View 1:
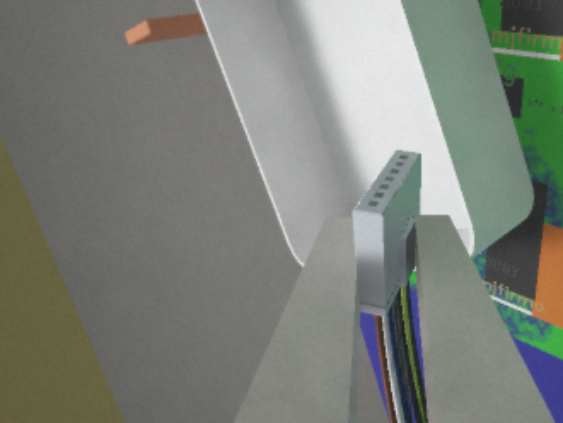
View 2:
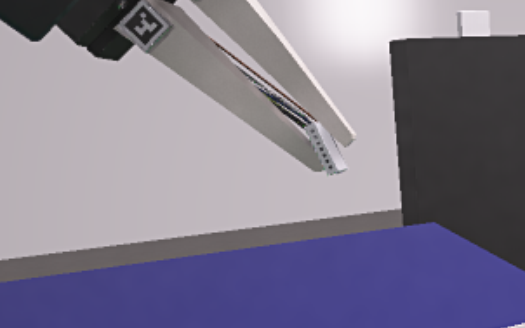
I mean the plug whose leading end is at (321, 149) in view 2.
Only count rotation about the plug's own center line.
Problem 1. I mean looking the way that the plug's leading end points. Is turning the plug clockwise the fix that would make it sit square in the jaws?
Yes
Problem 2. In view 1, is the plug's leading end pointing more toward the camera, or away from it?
Toward
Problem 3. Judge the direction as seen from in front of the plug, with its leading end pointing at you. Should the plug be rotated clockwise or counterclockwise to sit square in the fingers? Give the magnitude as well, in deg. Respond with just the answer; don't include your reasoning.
Counterclockwise, 20°
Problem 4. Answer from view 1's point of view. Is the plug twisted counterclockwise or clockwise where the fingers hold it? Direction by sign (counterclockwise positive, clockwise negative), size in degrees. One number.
-20
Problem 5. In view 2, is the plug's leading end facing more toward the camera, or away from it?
Toward
